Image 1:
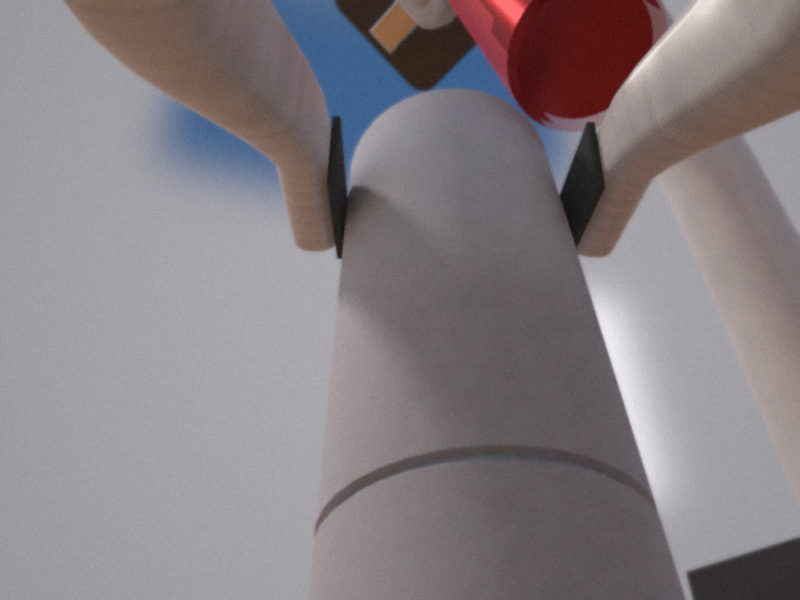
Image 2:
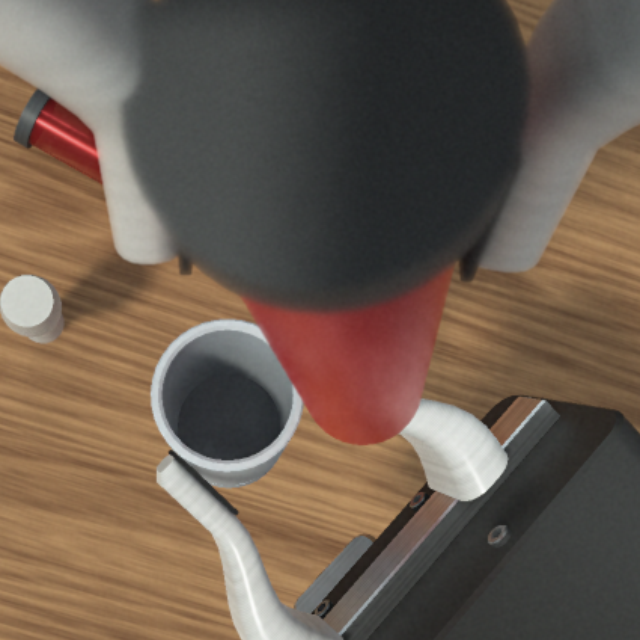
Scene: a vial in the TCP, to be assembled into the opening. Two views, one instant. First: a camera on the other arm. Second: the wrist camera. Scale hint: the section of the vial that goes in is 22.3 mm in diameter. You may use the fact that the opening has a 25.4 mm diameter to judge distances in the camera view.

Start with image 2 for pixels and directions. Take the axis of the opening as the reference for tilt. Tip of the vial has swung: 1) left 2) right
2

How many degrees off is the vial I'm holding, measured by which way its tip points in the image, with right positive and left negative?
9°

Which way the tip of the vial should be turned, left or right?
It should be turned to the left.

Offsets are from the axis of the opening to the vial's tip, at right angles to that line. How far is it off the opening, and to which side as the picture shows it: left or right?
25.7 mm to the right

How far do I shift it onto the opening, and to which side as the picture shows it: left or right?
25.7 mm to the left

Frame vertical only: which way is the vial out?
Toward the top
